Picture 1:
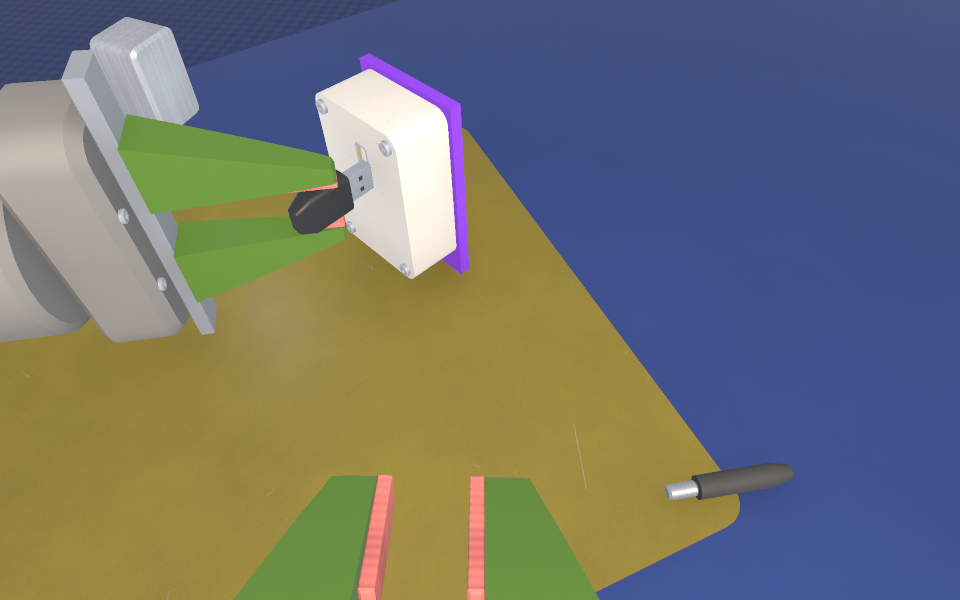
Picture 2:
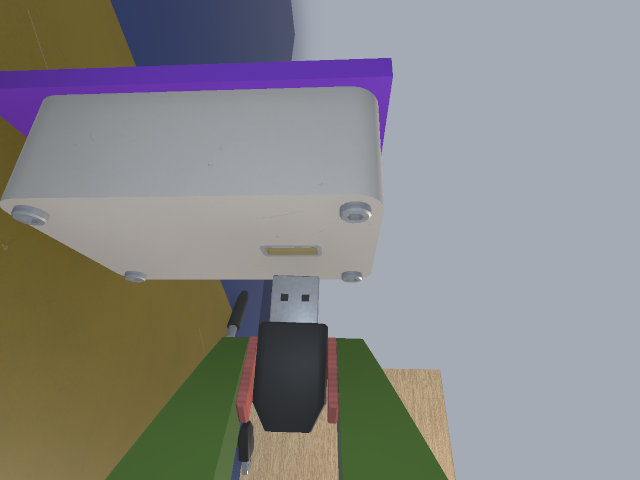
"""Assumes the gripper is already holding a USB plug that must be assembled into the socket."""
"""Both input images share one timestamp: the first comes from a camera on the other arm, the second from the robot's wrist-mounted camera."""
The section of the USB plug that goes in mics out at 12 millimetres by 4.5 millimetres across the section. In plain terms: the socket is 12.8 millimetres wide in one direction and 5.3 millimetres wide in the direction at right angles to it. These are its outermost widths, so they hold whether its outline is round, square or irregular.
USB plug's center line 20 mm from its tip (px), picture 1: (328, 199)
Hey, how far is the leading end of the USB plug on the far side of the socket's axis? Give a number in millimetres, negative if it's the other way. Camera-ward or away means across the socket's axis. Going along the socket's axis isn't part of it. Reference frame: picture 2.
8.7
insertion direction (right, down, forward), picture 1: [0.71, -0.54, 0.45]
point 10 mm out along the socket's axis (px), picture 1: (342, 171)
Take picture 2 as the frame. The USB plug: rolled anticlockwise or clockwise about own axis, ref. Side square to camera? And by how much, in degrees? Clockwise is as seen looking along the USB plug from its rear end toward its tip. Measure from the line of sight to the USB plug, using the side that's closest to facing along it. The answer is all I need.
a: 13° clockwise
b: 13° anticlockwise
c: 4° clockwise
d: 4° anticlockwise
d
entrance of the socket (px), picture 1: (363, 160)
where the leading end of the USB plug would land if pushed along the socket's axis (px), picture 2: (297, 263)
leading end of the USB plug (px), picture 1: (368, 173)
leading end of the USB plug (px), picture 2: (296, 277)
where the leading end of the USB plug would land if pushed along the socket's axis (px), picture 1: (376, 169)
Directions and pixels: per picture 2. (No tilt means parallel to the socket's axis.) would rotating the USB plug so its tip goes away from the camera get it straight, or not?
yes
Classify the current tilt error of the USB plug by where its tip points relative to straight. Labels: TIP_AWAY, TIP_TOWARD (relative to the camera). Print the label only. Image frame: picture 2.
TIP_TOWARD
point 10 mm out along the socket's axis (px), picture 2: (289, 290)
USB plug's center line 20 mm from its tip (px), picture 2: (292, 357)
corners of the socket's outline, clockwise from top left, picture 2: (263, 247), (316, 246), (318, 254), (267, 255)
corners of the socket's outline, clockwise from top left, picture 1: (356, 144), (364, 149), (369, 176), (361, 170)
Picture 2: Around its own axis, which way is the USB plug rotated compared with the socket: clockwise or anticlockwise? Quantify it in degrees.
4° clockwise
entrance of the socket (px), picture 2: (291, 251)
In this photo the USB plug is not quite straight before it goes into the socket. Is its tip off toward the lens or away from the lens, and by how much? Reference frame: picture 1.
Away from the lens, 3°
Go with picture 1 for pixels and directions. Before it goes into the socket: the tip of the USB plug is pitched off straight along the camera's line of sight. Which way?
Away from the lens
